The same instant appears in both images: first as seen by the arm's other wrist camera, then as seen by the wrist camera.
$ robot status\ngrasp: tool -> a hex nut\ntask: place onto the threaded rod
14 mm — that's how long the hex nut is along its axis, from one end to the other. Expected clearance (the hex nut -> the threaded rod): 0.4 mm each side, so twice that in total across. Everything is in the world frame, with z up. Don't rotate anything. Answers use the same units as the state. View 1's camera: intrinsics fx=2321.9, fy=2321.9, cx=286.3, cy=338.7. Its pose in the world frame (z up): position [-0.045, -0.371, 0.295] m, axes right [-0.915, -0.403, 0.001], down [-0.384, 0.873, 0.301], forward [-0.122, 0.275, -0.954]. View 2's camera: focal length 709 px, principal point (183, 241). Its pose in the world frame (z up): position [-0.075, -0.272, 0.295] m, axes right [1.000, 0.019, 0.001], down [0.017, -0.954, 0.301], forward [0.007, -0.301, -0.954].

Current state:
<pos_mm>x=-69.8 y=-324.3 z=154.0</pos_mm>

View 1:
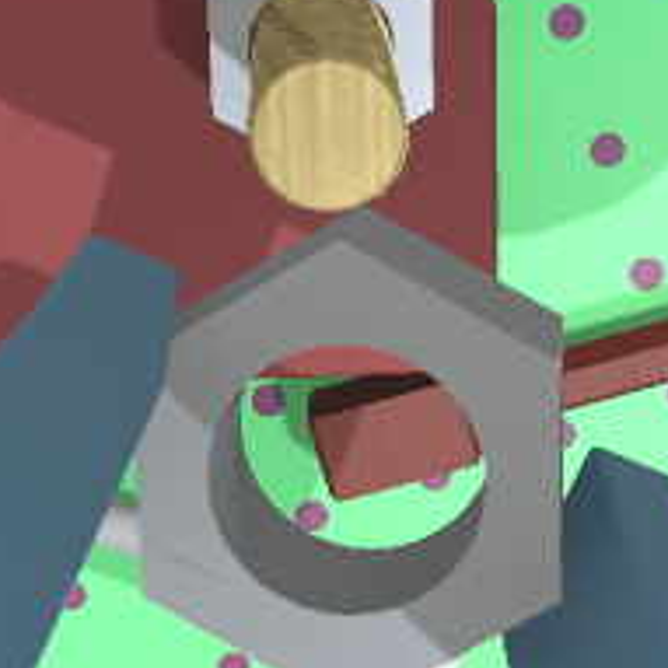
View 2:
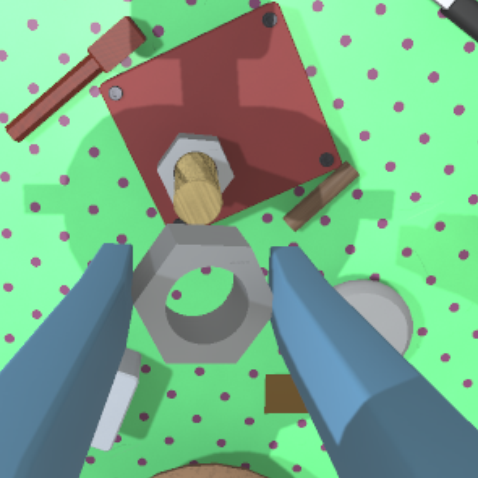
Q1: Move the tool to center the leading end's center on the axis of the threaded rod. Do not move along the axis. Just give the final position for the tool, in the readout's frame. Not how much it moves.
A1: x=-67.6 y=-326.3 z=154.0
